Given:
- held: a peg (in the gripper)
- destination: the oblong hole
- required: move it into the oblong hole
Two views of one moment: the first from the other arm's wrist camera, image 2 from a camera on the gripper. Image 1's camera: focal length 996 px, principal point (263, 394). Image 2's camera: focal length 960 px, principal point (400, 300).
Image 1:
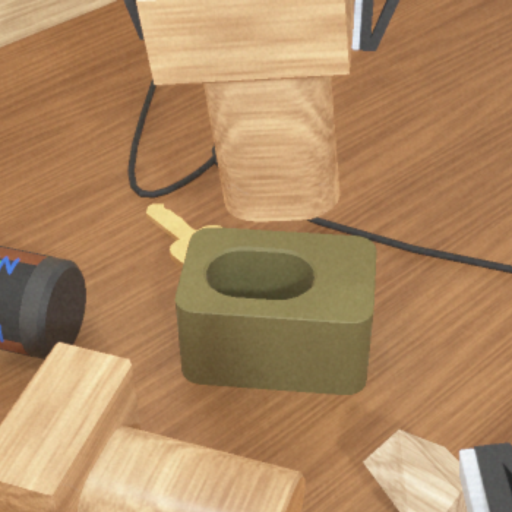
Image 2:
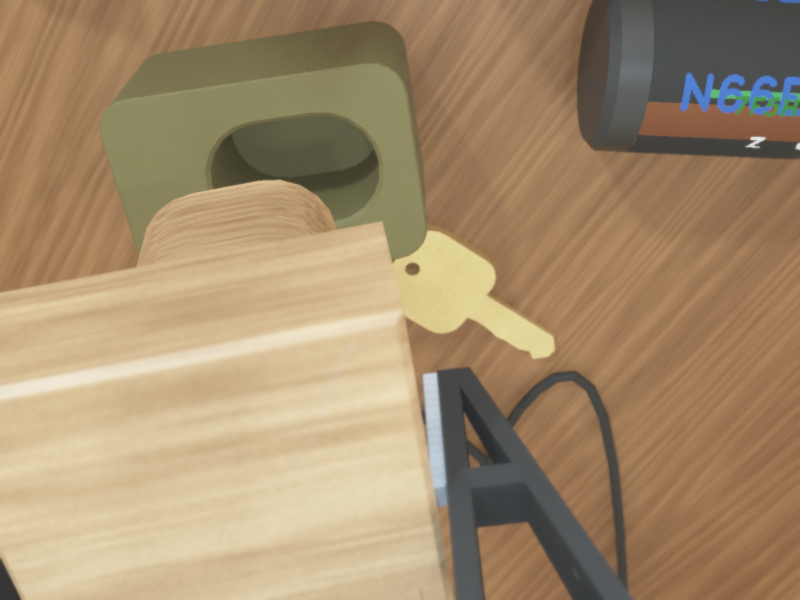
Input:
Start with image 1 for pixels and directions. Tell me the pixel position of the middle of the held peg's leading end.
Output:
(282, 199)

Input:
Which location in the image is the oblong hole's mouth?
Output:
(260, 272)

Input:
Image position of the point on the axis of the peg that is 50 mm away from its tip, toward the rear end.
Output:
(263, 50)

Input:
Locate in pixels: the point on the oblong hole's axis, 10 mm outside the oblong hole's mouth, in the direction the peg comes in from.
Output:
(259, 249)

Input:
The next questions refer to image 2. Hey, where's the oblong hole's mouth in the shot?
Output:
(294, 175)

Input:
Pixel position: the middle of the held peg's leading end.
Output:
(241, 244)

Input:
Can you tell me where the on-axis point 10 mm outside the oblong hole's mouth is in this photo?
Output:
(290, 195)

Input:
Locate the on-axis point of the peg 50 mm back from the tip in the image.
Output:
(231, 397)

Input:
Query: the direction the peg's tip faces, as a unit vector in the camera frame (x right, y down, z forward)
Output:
[-0.11, -0.49, 0.87]

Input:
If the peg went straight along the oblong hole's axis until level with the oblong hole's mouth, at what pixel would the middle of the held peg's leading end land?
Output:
(261, 180)

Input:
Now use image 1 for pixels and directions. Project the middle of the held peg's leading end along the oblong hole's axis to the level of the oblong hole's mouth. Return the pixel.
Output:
(281, 273)

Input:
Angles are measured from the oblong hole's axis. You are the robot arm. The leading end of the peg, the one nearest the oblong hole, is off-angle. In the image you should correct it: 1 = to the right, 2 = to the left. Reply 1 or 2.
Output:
2

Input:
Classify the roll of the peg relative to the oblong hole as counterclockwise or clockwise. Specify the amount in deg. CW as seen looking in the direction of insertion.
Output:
0°

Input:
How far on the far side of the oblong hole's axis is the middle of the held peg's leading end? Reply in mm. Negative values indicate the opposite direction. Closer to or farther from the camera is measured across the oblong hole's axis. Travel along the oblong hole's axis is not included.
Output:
-0.8

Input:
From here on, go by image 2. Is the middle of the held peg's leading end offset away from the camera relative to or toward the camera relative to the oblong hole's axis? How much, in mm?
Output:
Away, 3.2 mm
